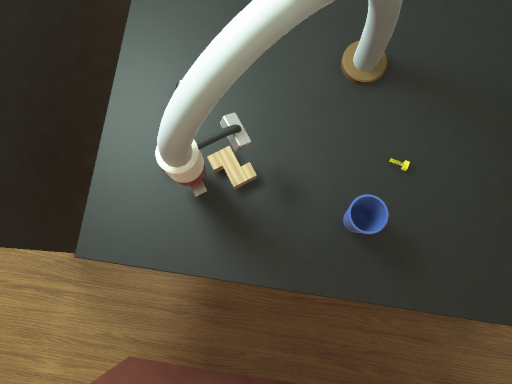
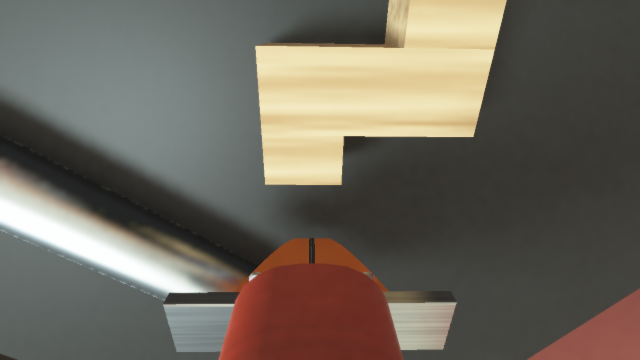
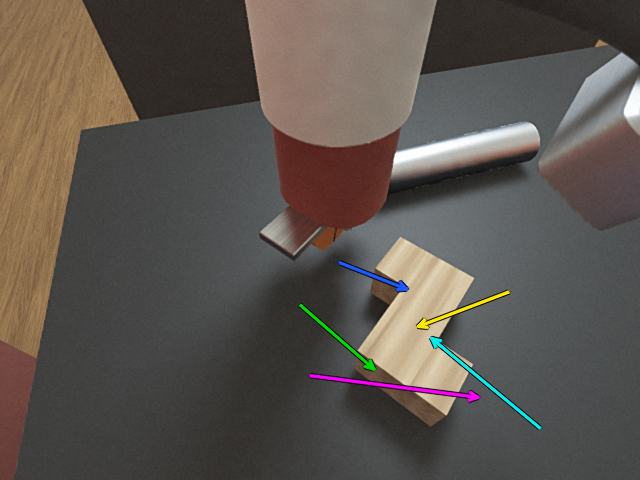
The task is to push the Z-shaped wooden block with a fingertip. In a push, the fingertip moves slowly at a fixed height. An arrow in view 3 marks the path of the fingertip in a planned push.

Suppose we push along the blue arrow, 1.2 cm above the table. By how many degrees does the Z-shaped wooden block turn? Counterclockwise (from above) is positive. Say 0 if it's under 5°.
-16
